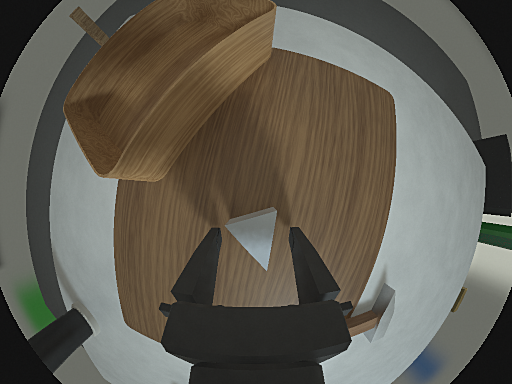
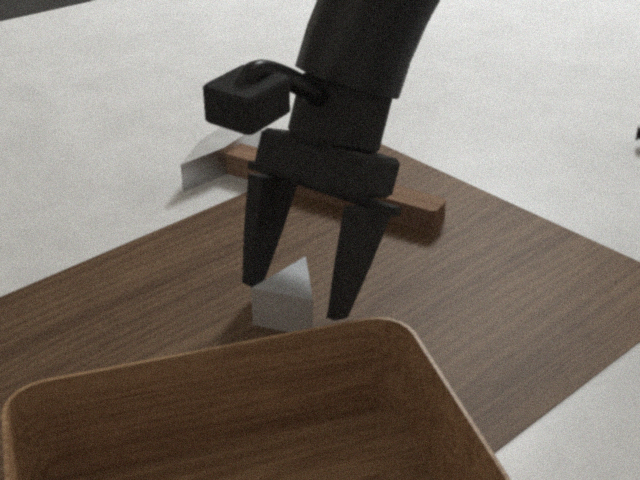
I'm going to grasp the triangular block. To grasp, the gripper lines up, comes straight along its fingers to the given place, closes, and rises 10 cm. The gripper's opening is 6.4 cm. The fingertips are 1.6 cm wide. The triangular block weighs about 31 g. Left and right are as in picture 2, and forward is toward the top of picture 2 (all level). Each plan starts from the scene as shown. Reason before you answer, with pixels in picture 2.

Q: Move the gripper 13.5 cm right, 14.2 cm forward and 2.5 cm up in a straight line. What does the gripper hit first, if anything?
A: Path of the gripper's tip: (293, 301) to (463, 173)
Height above the table: 1.3 cm to 3.8 cm
Nothing is in the way.
Answer: Nothing

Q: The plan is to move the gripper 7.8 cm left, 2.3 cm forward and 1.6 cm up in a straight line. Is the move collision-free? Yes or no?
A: Path of the gripper's tip: (293, 301) to (185, 264)
Height above the table: 1.3 cm to 2.9 cm
After 1.0 cm, a finger hits the triangular block at (312, 312).
Answer: No

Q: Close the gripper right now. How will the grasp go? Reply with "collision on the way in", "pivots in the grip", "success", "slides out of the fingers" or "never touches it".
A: Open fingertips: (257, 286) and (331, 316)
Their height above the table: 1.3 cm
Way in: clear.
The fingers overlap it by 2.4 cm from their tips.
Width at the pads: 3.4 cm
Once gripped, the pads press on it about 25° from head-on.
Weight: about 31 g
Center of mass: (290, 299)
The pads can hold that.
Answer: success

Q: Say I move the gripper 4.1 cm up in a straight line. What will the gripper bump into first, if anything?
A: Path of the gripper's tip: (293, 301) to (292, 252)
Height above the table: 1.3 cm to 5.3 cm
Nothing is in the way.
Answer: Nothing

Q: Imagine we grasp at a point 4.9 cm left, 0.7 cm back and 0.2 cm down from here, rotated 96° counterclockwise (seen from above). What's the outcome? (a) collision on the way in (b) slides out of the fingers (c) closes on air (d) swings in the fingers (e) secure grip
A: Open fingertips: (196, 335) and (247, 287)
Their height above the table: 1.1 cm
Way in: clear.
Between the pads: nothing. They close 1.4 cm to the side of it.
Answer: c
